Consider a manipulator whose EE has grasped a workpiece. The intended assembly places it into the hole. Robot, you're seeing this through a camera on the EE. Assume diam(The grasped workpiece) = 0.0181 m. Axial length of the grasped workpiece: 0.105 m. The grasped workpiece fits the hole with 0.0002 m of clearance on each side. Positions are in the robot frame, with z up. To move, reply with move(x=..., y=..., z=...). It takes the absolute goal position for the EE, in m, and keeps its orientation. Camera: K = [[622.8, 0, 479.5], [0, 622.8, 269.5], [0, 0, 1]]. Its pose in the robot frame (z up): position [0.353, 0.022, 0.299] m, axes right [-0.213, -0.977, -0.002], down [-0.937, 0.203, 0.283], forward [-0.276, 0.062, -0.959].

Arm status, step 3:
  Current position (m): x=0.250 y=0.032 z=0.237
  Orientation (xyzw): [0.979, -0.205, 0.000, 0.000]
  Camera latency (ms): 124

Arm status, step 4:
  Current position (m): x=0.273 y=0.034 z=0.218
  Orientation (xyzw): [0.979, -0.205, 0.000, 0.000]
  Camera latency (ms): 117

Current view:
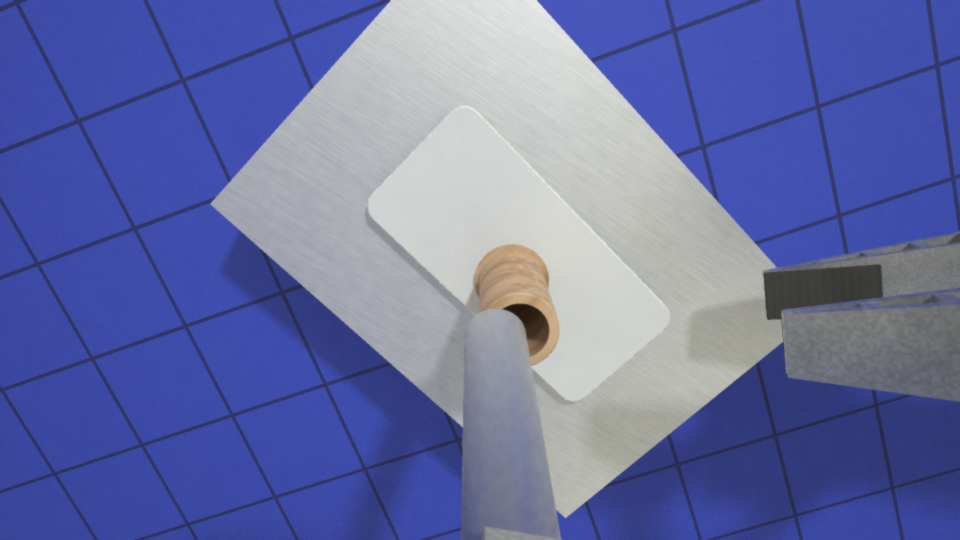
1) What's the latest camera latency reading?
117 ms
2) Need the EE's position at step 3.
x=0.250 y=0.032 z=0.237
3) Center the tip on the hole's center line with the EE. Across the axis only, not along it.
move(x=0.269, y=0.027, z=0.218)
